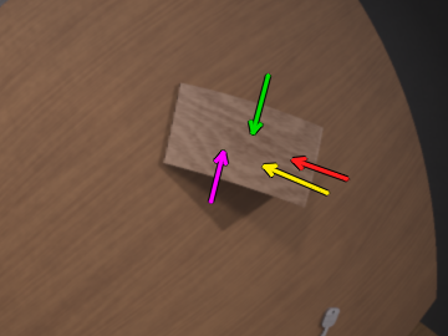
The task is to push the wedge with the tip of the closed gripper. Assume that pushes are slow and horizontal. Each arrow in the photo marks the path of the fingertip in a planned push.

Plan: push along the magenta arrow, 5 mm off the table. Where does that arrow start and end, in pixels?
From (211, 201) to (223, 152)

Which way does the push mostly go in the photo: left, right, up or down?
up

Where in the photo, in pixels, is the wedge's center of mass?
(257, 148)

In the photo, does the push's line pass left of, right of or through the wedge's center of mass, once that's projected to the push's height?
Left of it

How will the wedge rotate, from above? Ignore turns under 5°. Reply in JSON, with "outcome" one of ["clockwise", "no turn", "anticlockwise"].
{"outcome": "clockwise"}
